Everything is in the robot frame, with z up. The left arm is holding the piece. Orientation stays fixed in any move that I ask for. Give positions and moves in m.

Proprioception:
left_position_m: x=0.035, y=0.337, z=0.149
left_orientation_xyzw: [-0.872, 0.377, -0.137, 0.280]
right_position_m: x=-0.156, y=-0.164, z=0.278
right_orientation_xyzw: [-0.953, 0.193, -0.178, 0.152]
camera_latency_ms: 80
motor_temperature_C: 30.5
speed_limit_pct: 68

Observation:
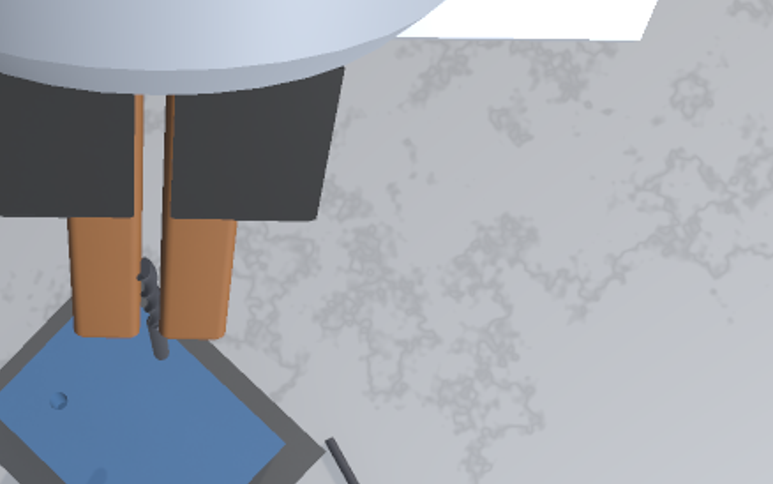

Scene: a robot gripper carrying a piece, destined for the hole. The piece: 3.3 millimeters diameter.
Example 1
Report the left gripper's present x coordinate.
0.035 m
